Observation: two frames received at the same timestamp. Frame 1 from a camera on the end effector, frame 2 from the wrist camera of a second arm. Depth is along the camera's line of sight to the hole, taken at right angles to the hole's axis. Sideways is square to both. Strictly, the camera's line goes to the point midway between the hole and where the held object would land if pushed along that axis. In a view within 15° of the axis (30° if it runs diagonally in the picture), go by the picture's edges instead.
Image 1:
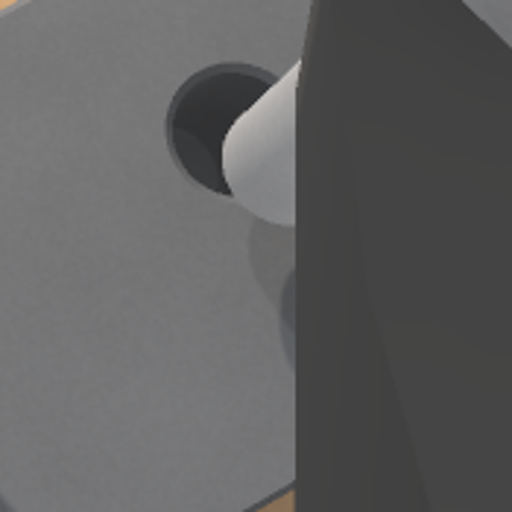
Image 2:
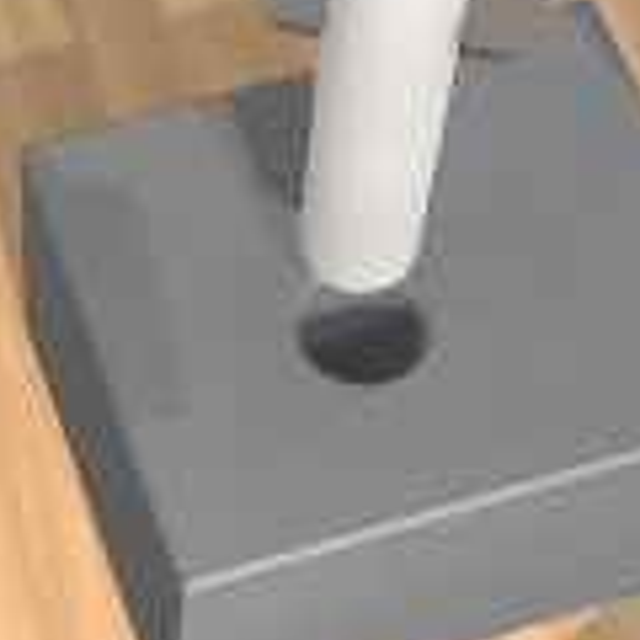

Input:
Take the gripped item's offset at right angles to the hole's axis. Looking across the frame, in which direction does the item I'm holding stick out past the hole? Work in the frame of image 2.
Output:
To the left.
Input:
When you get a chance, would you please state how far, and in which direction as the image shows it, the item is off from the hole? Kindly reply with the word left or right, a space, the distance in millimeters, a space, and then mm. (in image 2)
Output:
left 2.0 mm
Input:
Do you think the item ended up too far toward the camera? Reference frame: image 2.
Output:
No
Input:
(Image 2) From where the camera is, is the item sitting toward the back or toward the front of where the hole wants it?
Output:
back
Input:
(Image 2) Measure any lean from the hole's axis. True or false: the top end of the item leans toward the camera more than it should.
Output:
True
